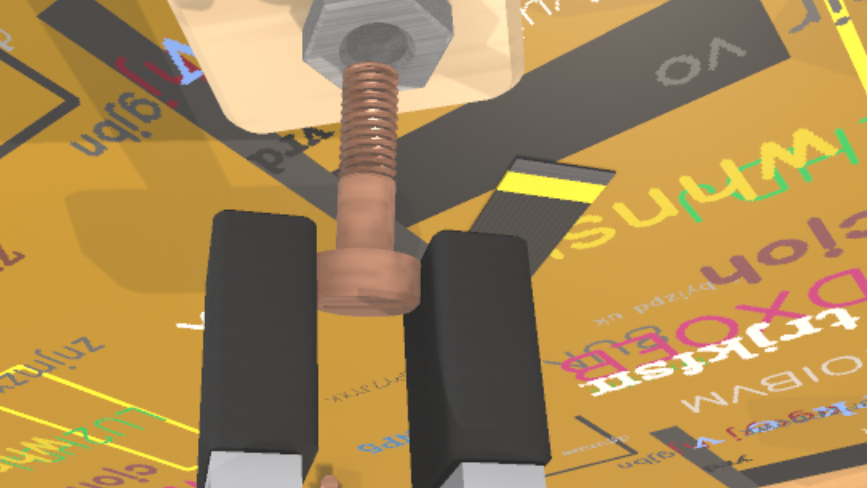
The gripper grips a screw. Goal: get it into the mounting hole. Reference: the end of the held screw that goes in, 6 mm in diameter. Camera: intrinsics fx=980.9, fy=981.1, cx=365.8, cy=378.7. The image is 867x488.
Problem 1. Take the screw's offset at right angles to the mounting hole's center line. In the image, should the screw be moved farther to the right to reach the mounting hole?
Yes

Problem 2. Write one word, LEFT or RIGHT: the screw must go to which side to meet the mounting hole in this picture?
RIGHT

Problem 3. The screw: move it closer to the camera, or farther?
Closer

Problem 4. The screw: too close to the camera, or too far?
Too far

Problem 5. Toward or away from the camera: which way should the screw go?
Toward the camera

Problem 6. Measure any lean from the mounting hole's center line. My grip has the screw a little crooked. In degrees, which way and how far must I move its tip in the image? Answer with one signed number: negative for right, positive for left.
4°

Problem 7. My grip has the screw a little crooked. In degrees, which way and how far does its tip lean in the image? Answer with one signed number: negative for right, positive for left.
-4°

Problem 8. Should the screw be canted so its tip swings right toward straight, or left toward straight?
Left

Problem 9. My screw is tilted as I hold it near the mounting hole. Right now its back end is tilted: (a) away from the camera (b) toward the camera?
a

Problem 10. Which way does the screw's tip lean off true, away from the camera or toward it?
Toward

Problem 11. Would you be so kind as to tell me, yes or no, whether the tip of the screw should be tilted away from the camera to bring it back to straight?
Yes
